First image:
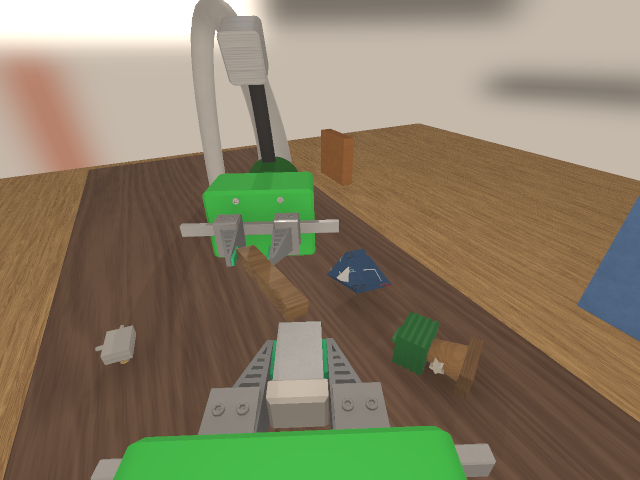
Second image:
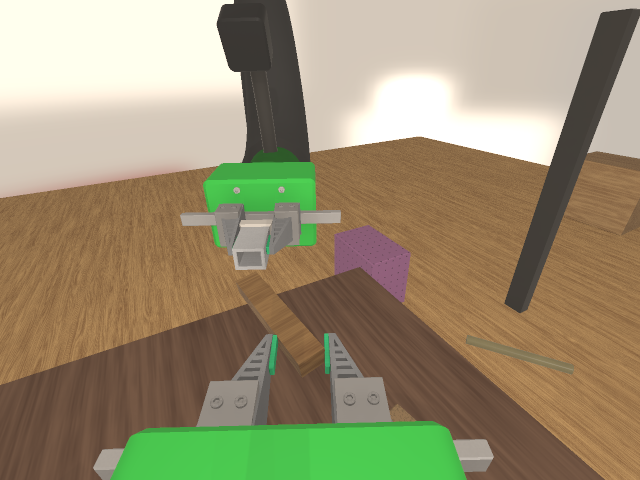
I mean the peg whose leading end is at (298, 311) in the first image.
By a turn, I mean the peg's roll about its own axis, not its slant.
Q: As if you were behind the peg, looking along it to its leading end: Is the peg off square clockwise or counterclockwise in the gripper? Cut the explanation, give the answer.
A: counterclockwise
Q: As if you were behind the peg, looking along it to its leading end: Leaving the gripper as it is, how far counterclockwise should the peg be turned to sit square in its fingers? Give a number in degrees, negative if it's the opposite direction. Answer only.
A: -8
